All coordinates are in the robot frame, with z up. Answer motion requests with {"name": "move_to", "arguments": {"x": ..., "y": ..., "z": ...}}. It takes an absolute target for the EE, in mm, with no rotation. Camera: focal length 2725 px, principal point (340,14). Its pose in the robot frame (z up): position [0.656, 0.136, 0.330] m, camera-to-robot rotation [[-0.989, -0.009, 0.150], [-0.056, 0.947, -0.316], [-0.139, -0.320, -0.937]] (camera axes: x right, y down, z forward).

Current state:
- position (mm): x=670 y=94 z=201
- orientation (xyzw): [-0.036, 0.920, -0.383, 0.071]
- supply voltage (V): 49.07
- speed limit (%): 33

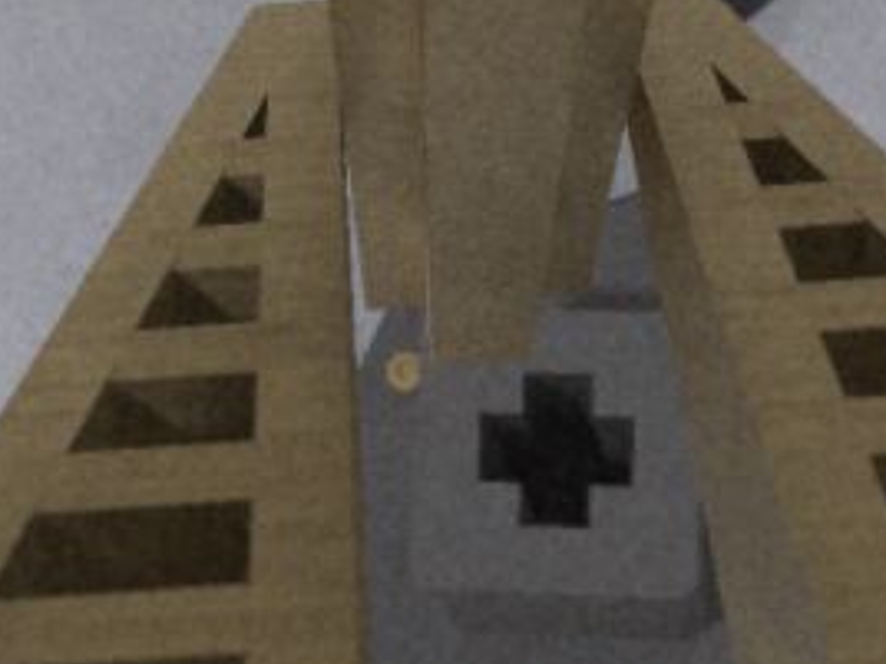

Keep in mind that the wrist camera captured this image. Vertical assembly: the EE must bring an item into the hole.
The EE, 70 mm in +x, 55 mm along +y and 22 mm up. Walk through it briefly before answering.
Now at x=670 y=94 z=201
Move by x=70 y=55 z=22
x: 670 + 70 = 740
y: 94 + 55 = 149
z: 201 + 22 = 223
So: {"name": "move_to", "arguments": {"x": 740, "y": 149, "z": 223}}
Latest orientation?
[-0.036, 0.920, -0.383, 0.071]
